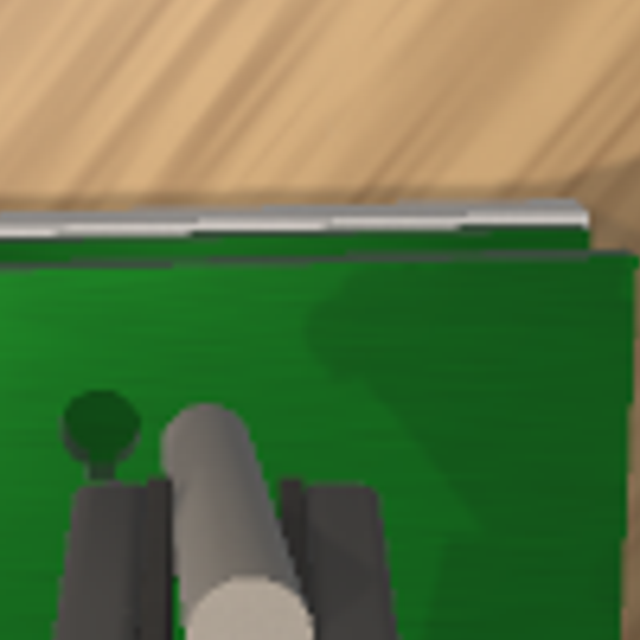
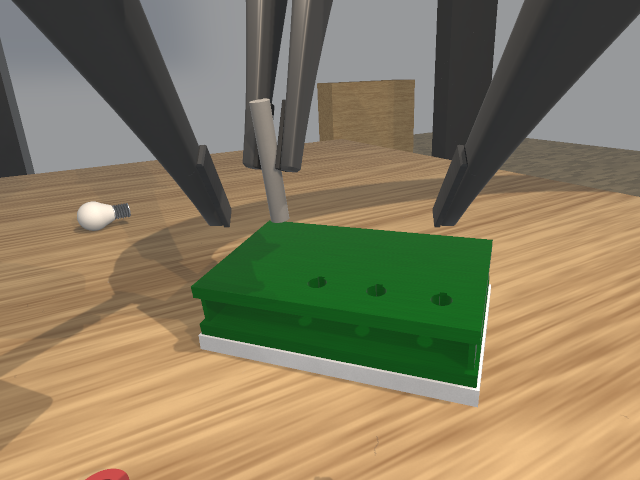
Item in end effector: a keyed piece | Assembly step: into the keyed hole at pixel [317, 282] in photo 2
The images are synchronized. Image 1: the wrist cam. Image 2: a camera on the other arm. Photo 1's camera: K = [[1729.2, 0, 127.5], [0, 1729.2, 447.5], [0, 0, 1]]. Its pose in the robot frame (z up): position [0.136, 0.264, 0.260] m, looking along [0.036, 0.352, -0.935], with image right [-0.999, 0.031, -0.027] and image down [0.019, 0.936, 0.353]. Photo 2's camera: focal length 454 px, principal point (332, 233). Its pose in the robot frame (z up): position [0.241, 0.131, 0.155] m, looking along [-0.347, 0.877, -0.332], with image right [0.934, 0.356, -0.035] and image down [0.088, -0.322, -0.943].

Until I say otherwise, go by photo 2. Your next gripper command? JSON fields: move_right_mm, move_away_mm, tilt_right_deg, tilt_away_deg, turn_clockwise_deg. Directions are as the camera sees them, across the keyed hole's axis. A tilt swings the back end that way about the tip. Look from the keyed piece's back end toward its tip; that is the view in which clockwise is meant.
{"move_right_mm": 15.8, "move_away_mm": 1.0, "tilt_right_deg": 2, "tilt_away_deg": 0, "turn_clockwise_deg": -1}
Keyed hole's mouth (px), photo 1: (100, 429)
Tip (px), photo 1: (206, 446)
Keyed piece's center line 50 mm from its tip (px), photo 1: (240, 597)
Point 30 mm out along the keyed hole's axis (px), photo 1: (88, 492)
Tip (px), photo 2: (280, 219)
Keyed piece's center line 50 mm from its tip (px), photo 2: (263, 121)
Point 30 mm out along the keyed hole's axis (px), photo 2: (312, 234)
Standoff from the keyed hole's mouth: 0.0410 m
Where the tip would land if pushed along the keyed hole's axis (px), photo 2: (289, 287)
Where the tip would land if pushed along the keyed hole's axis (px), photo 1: (201, 367)
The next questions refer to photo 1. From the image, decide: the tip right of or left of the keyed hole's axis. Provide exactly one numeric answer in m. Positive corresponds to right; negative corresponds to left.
0.0133
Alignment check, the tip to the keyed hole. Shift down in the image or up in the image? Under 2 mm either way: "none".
Down
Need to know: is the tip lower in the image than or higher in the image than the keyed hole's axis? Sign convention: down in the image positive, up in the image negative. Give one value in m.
-0.0085
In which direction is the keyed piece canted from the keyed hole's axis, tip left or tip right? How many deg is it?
Left, 2.3°
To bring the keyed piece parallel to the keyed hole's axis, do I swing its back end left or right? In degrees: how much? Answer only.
Left, 2.3°
